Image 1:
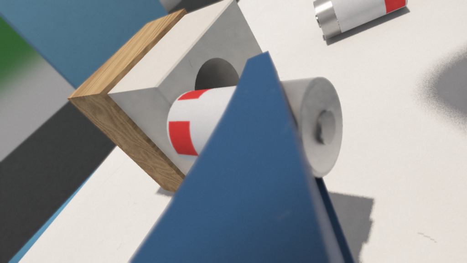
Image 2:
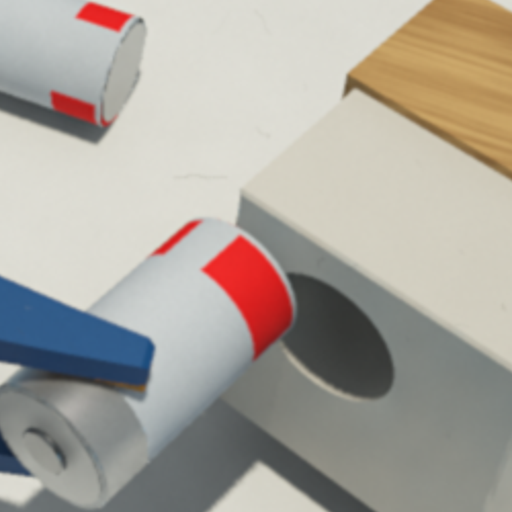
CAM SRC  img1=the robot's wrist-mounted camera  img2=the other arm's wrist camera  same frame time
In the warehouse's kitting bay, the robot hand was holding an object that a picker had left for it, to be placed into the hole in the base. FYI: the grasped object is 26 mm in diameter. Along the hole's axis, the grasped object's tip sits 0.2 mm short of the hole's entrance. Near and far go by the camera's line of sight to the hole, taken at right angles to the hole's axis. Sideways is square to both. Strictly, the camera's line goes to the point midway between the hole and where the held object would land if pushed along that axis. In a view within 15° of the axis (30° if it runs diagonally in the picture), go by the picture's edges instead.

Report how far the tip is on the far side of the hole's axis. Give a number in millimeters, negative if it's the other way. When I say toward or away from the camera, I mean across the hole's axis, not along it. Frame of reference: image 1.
-14.6

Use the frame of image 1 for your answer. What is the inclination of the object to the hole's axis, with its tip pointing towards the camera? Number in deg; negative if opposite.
0

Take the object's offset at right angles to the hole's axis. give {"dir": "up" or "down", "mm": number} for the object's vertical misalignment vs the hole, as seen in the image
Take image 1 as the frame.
{"dir": "down", "mm": 12.4}

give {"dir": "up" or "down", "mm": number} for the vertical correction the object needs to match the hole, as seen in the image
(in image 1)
{"dir": "up", "mm": 12.4}
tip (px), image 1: x=195, y=126
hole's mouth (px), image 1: x=220, y=92
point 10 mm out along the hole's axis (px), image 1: x=239, y=90
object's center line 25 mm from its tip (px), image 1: x=248, y=126
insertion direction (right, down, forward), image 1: [-0.75, -0.02, 0.66]
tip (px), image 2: x=237, y=276
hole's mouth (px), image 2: x=326, y=337
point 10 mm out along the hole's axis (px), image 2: x=290, y=372
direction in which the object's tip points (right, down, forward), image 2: [0.72, -0.55, 0.42]
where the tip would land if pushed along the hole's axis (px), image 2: x=238, y=275
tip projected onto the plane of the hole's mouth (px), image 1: x=195, y=126
